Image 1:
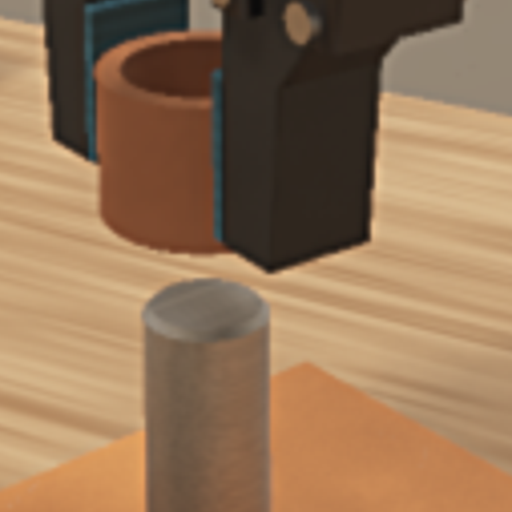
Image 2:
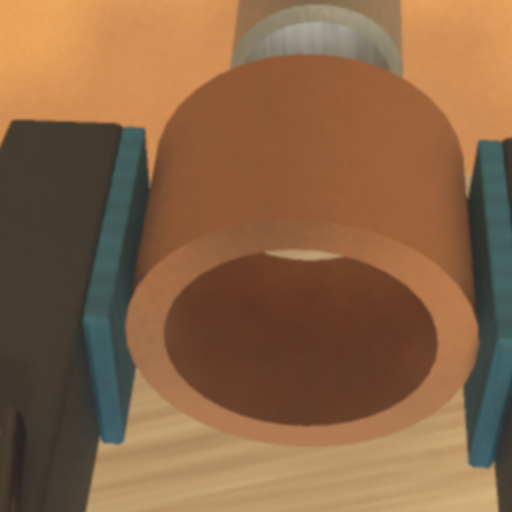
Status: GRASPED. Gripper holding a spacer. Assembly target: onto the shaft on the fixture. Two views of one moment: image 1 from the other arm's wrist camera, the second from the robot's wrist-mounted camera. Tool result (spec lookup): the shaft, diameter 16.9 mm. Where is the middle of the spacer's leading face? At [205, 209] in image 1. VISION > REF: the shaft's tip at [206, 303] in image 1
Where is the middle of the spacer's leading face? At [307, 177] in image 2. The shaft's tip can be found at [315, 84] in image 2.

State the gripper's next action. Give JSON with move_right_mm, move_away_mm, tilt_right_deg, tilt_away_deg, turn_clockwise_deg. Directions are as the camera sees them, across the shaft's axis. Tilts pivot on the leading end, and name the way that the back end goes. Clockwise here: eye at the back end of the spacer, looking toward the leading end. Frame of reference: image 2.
{"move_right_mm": 0.3, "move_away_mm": 0.2, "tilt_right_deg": 0, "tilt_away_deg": 0, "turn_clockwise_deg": 0}
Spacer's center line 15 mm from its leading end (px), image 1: [204, 101]
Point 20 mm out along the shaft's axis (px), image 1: [204, 162]
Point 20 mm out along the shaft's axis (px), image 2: [308, 229]
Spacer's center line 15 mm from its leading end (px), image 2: [301, 301]
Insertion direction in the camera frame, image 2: [0.11, -0.73, 0.68]
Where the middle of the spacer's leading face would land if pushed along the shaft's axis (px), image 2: [312, 83]
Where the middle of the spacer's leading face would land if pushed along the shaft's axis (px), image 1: [206, 304]
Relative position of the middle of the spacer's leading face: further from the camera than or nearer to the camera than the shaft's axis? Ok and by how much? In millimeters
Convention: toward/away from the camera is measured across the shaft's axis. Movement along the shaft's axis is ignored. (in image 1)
0 mm
